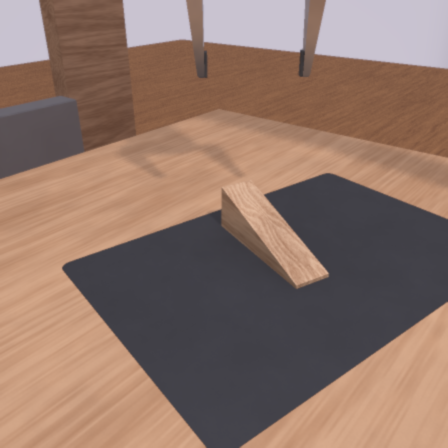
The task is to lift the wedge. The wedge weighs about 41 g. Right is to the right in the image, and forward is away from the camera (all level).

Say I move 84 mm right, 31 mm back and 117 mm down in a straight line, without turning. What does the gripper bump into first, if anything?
Nothing
